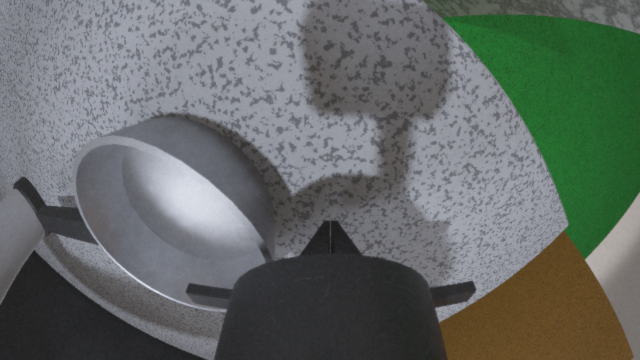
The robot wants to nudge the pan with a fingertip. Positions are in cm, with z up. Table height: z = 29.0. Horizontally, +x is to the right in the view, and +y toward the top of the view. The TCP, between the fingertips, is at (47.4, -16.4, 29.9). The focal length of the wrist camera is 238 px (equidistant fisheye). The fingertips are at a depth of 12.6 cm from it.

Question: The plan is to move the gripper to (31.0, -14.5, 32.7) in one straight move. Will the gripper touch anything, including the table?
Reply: Yes.
